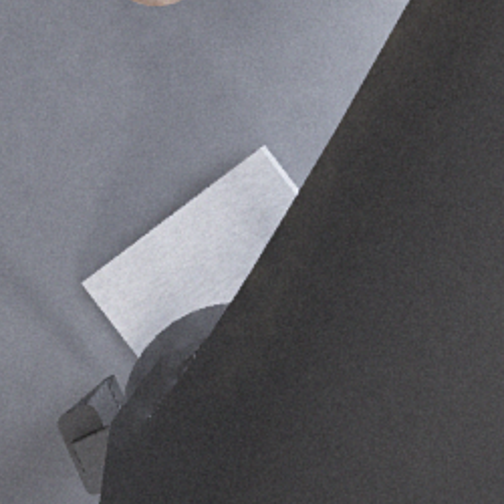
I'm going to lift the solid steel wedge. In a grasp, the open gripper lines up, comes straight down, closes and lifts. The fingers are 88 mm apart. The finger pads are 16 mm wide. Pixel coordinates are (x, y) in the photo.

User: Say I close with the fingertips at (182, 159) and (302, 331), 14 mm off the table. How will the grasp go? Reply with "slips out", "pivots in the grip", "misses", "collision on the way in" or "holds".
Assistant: holds
